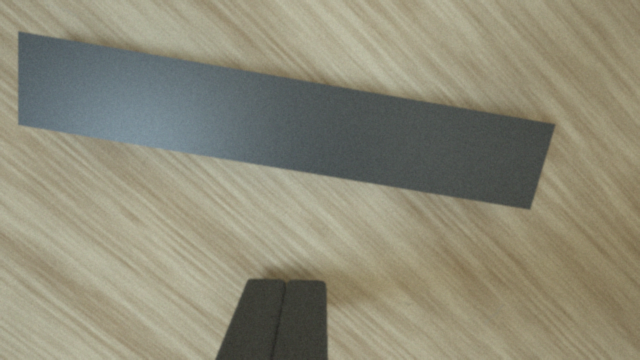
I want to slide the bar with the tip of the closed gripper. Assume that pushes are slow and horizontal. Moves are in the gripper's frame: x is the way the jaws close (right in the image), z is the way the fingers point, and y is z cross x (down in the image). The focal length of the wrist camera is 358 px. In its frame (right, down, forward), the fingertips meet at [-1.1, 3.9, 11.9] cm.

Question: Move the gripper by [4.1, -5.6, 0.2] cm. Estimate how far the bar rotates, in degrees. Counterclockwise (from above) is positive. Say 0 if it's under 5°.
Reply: 17
